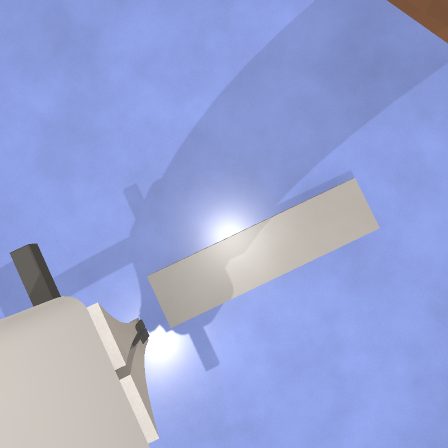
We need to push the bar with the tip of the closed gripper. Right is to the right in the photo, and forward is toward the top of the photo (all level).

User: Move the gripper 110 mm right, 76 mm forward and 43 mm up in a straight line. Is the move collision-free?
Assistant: No
